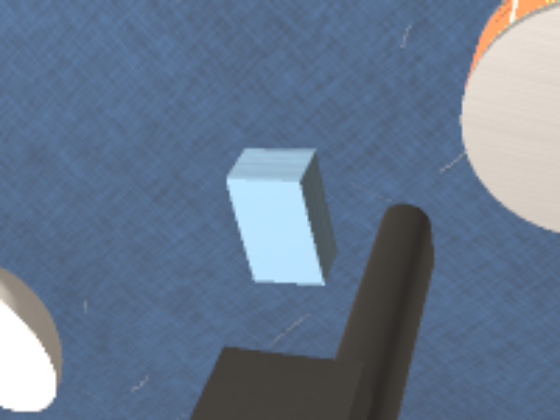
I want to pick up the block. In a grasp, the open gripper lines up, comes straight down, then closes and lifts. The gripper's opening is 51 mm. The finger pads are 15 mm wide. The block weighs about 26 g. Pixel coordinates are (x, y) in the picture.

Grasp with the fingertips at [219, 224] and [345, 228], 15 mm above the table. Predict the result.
It's held firmly, and lifts cleanly.
